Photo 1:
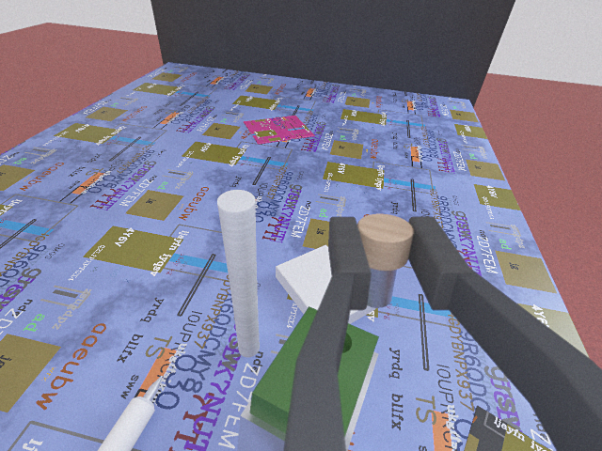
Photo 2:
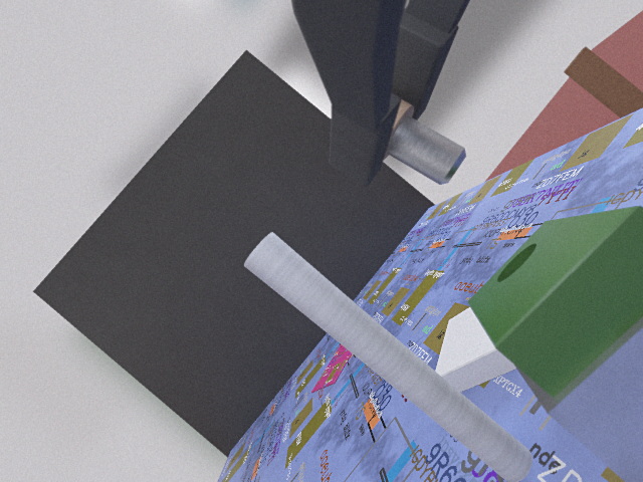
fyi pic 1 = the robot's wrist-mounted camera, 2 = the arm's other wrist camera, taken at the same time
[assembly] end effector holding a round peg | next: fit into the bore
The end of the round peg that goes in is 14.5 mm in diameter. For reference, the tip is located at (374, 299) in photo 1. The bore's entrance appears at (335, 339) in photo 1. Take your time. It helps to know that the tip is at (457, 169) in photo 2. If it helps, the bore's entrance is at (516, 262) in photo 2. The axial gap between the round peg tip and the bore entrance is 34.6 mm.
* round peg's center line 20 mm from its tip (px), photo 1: (379, 263)
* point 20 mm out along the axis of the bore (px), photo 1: (343, 311)
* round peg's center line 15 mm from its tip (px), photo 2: (419, 147)
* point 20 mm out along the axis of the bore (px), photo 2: (467, 224)
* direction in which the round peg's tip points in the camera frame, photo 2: [0.81, 0.55, -0.19]
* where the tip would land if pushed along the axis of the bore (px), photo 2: (544, 235)
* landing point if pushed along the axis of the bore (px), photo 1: (357, 351)
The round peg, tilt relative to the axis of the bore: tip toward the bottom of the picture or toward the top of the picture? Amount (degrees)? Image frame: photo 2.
7° up
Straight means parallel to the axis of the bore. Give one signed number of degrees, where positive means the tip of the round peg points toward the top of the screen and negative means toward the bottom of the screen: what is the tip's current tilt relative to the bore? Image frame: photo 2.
7
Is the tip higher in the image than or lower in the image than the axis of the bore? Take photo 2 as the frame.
higher
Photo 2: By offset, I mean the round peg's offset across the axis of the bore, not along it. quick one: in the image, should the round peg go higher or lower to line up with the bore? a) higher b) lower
b
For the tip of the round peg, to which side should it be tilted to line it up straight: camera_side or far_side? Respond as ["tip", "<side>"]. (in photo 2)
["tip", "camera_side"]
